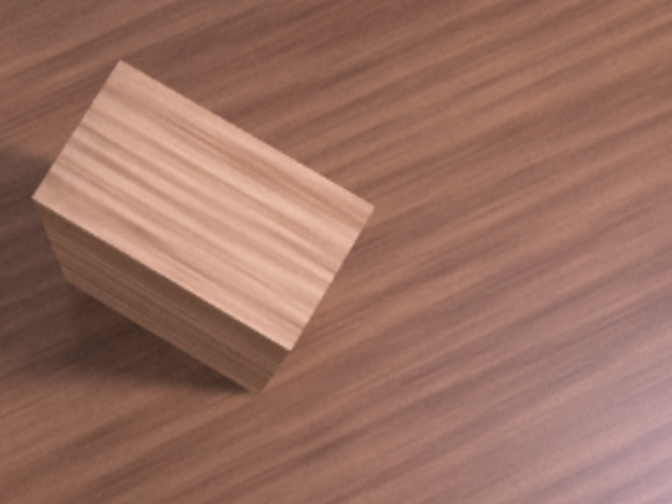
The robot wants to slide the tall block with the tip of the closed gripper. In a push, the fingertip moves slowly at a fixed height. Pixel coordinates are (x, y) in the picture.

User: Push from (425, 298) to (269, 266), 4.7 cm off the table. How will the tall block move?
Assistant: It slides along with almost no turn.
